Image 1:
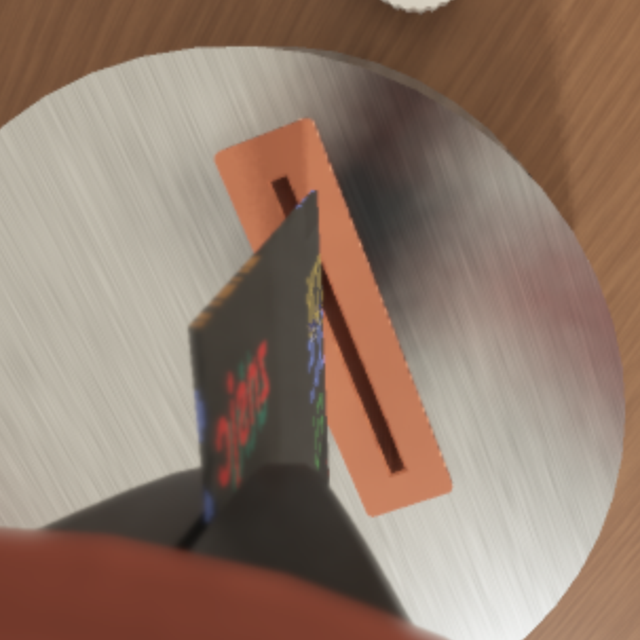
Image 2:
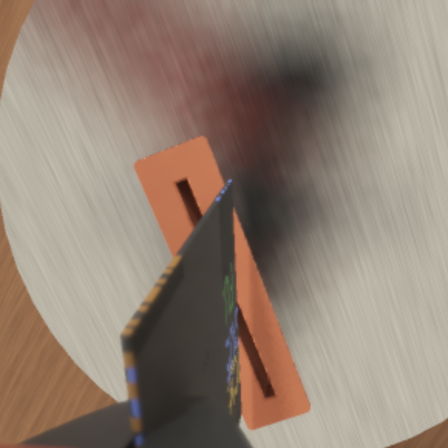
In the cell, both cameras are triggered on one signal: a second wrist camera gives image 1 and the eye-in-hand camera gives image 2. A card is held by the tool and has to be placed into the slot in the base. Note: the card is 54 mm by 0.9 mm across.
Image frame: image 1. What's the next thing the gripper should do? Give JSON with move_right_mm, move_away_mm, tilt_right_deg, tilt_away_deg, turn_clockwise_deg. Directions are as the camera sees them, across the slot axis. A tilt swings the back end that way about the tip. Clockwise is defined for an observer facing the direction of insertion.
{"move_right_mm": 2.1, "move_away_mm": -1.7, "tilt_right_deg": 0, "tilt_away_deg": 2, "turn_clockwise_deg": -20}
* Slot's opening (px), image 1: (342, 335)
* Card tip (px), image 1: (321, 359)
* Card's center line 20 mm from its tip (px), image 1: (310, 398)
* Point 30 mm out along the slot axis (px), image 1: (325, 396)
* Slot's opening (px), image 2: (228, 296)
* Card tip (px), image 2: (235, 305)
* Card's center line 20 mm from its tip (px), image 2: (225, 338)
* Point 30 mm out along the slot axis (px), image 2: (213, 339)
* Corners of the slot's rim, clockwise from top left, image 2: (175, 183), (186, 179), (275, 395), (265, 399)
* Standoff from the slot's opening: 10.2 mm
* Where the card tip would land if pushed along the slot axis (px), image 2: (239, 292)
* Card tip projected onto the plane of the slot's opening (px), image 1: (327, 341)
